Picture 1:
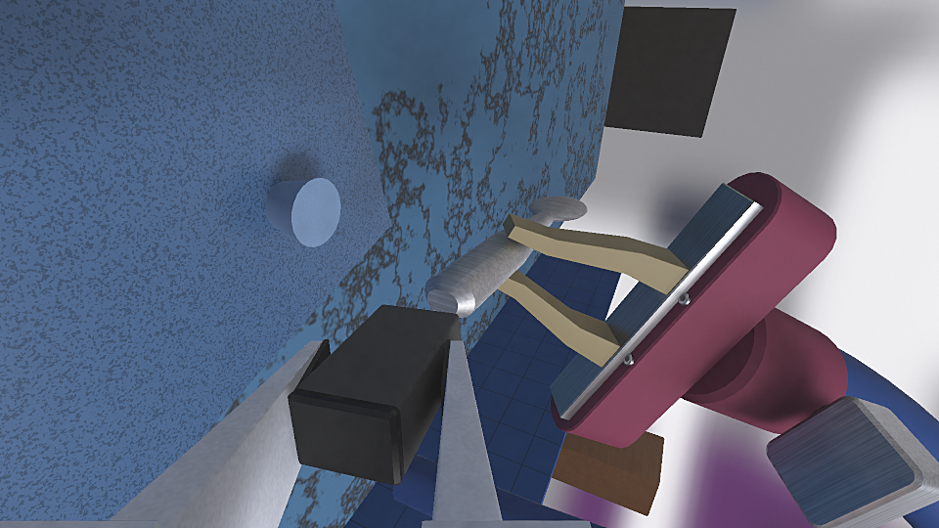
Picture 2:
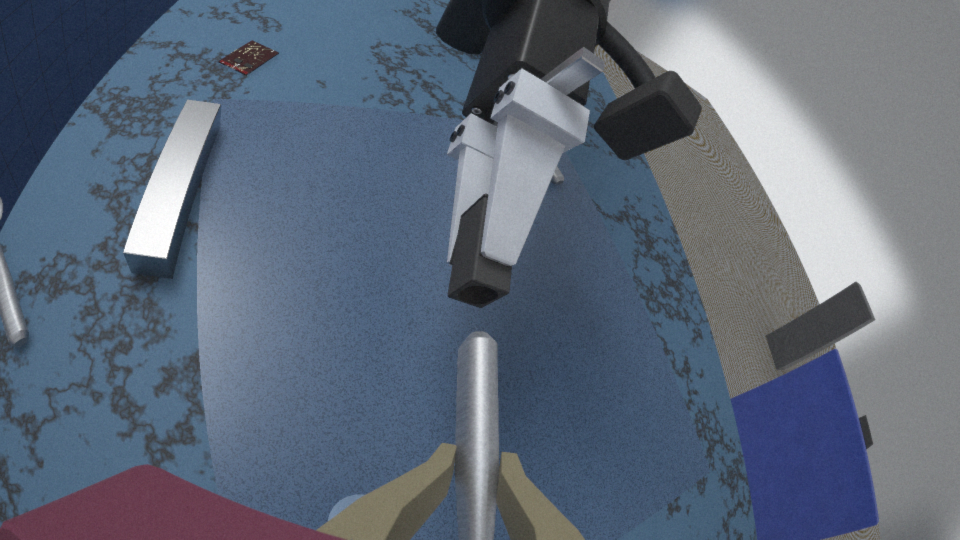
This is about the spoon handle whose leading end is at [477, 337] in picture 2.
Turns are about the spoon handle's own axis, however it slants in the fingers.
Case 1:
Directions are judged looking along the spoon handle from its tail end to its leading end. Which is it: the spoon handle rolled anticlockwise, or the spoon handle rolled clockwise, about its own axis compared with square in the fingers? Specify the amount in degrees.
clockwise, 24°

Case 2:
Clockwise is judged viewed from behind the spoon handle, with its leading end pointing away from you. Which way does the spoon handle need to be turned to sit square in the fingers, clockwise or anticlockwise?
anticlockwise

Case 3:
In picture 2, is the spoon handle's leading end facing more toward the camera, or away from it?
away

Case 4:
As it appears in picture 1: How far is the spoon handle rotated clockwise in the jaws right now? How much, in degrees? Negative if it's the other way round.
-24

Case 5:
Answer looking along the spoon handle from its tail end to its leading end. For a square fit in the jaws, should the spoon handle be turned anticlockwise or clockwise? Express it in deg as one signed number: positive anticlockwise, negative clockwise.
24
